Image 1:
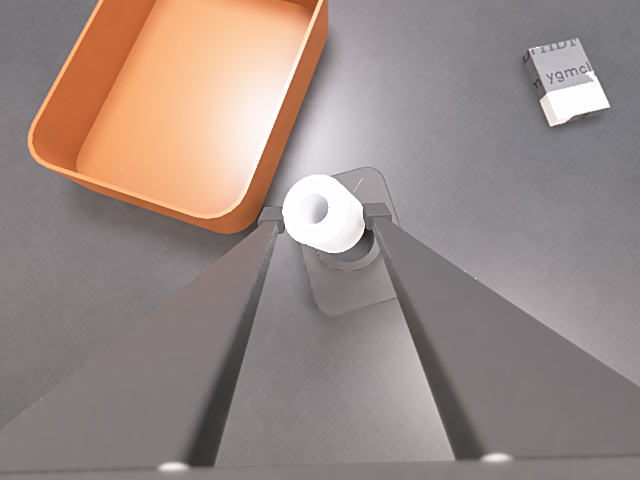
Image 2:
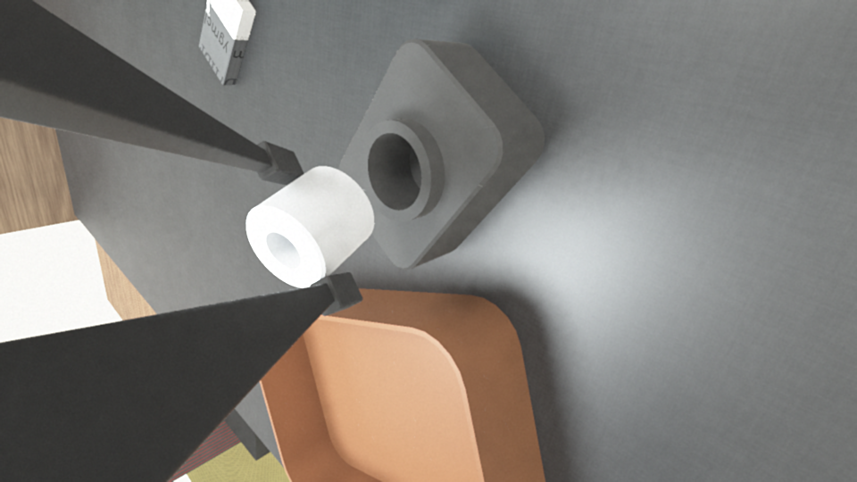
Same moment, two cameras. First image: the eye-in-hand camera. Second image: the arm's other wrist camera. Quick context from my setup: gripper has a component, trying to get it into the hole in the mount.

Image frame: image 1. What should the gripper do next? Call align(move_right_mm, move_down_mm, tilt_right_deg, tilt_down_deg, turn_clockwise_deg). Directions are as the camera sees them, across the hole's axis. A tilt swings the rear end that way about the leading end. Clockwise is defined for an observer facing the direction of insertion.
align(7.8, 0.2, 21, -1, 0)
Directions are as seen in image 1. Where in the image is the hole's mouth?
[348, 235]
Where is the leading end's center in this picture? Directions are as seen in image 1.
[335, 222]
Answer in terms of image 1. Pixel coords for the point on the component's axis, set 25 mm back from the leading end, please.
[315, 209]
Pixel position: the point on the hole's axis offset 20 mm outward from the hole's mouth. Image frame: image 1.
[350, 227]
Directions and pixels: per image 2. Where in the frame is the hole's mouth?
[393, 172]
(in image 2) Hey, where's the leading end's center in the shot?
[337, 206]
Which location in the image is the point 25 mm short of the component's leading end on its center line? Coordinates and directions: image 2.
[287, 246]
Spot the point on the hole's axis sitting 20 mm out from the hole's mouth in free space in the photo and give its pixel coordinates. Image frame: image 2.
[352, 180]
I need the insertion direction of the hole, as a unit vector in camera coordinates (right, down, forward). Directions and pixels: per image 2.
[0.67, -0.25, 0.70]
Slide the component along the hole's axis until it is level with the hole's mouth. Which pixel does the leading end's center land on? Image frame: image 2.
[401, 190]
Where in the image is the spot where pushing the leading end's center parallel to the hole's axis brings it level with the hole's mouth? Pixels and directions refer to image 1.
[334, 235]
